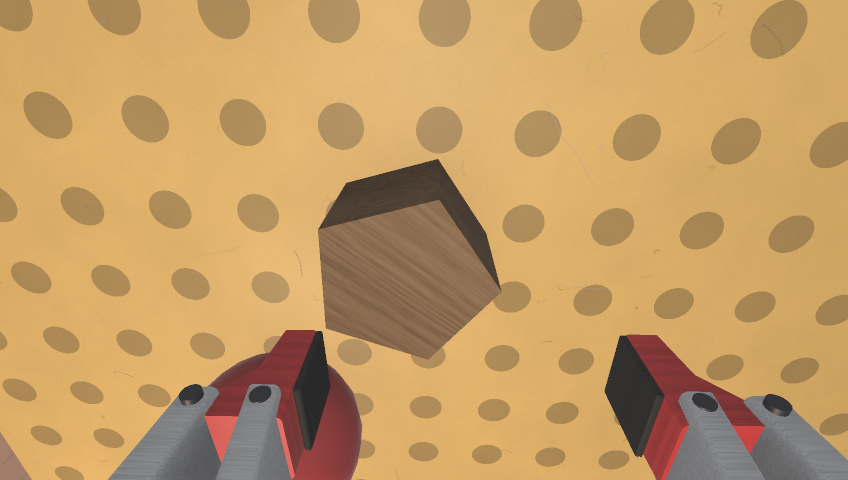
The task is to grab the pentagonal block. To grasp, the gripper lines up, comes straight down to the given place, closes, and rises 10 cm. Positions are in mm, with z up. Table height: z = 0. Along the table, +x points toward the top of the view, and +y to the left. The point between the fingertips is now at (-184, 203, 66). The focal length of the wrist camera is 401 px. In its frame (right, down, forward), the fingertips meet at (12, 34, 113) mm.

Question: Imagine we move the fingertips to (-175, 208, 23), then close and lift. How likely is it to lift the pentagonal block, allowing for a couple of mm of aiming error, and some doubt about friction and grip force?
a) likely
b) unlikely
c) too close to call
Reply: c

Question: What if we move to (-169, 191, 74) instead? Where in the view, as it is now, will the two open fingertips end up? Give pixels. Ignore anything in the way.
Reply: (360, 338) and (684, 343)

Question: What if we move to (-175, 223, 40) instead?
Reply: (283, 280) and (523, 283)
